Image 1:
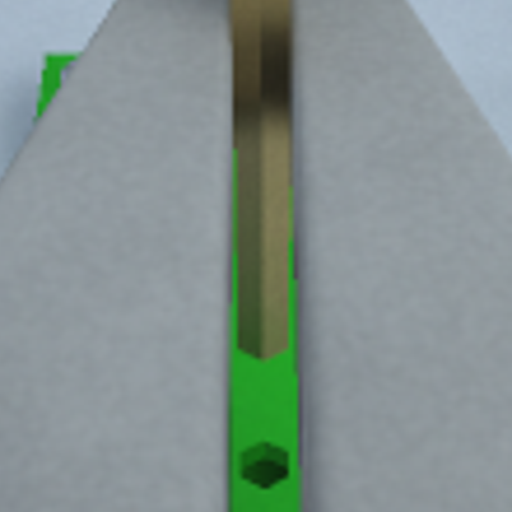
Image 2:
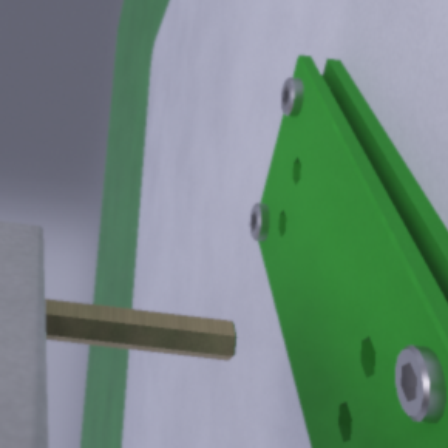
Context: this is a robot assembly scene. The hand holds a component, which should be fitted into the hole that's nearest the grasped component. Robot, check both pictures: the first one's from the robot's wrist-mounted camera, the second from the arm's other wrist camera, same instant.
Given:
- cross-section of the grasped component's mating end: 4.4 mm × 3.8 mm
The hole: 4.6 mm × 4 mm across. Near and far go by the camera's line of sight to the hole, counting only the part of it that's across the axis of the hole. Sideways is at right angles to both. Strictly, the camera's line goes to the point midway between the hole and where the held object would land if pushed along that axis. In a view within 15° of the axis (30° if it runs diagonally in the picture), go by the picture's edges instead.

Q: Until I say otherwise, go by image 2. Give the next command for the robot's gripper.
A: It's lined up and straight, so push it straight in.
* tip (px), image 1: [263, 339]
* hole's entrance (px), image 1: [264, 464]
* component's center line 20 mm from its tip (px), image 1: [262, 153]
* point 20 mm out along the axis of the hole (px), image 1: [263, 305]
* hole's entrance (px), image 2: [367, 357]
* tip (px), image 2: [232, 340]
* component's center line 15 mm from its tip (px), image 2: [104, 325]
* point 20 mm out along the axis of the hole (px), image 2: [198, 337]
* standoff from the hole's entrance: 16.0 mm
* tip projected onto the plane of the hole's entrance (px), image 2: [367, 356]
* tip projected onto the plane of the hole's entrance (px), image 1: [264, 464]
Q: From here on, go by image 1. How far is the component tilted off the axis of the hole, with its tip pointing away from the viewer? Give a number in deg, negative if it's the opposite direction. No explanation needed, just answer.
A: 0
